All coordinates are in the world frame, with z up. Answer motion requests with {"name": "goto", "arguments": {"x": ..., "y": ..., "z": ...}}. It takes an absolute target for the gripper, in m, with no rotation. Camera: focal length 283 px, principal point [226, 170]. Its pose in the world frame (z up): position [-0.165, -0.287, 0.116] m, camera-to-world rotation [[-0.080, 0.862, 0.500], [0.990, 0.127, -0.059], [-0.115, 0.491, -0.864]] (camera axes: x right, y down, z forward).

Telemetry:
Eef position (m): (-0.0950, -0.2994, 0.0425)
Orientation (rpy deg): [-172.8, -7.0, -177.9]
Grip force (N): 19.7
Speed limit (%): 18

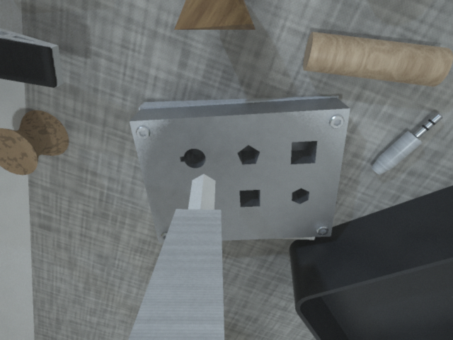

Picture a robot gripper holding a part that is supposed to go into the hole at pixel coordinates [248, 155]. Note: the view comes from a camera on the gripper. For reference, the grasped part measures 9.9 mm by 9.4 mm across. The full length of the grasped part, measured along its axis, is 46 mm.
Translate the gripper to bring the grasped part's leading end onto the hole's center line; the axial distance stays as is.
{"name": "goto", "arguments": {"x": -0.1005, "y": -0.2797, "z": 0.0404}}

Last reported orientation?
[-172.8, -7.0, -177.9]

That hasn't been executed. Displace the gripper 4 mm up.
{"name": "goto", "arguments": {"x": -0.0950, "y": -0.2994, "z": 0.0465}}
